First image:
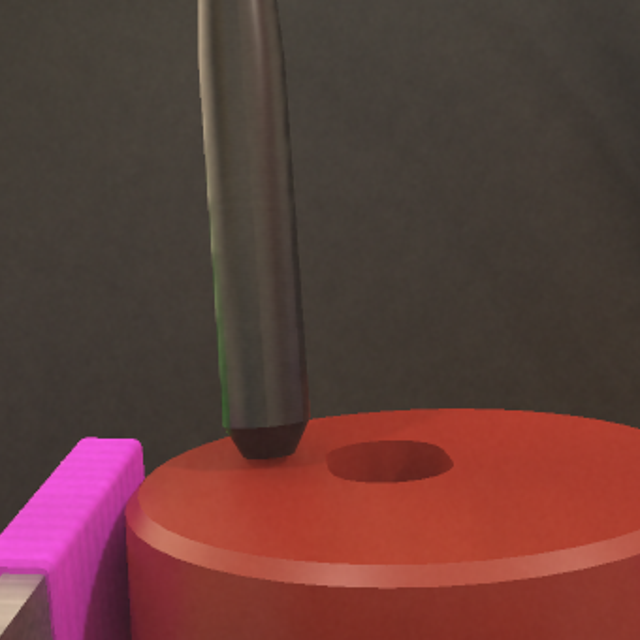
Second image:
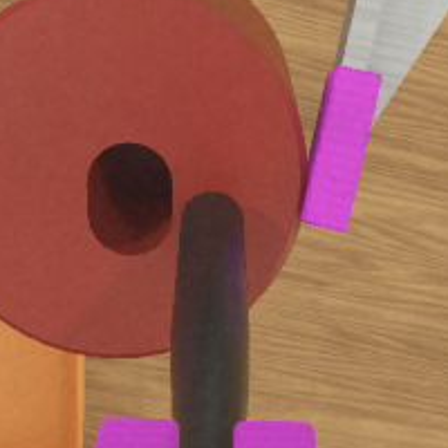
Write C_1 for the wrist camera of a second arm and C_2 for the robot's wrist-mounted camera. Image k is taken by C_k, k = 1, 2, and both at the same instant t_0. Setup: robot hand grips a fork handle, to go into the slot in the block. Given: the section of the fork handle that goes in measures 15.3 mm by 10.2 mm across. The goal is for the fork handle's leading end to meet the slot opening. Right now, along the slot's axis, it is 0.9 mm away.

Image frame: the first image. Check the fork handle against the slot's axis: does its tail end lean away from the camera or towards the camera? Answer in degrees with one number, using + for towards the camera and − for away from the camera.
-5
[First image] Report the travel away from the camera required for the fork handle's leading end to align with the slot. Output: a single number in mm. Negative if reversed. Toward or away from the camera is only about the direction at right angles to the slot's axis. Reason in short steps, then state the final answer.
The first image: leading end at [268, 452], slot at [388, 459]
The second image: leading end at [212, 226], slot at [129, 199]
Let g be the gap along the axis, d the offset away from the first image's camera, and s the offset to the right in the first image
s ≈ -14.0 mm
In the first image it looks 1.5 mm out along the axis: 0.97 g + 0.25 d + 0.02 s = 1.5
In the second image it looks -0.5 mm out along the axis: 0.28 g + 0.92 d + 0.27 s = -0.5
Solving: g = 1.0 mm, d = 3.3 mm
Answer: -3.3
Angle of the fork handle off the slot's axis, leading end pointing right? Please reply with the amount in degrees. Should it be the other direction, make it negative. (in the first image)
2
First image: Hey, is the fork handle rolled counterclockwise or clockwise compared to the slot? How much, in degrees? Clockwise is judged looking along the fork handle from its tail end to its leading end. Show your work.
Across its leading end, its midline runs from [243, 455] to [294, 450]
Matched to the slot, that would run from [243, 455] to [294, 450]
So it's rolled about 0°
Answer: 0 degrees
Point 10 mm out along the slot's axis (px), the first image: [384, 374]
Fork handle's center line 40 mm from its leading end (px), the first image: [245, 120]
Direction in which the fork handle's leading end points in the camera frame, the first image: [0.08, 1.00, -0.05]
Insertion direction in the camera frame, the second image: [0.08, -0.24, 0.97]
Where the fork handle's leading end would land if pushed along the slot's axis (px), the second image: [212, 225]
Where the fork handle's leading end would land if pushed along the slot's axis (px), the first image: [269, 460]
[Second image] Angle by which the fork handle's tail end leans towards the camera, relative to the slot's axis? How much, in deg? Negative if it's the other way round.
-5
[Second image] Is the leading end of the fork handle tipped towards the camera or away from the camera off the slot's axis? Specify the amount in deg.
Towards, 5 degrees
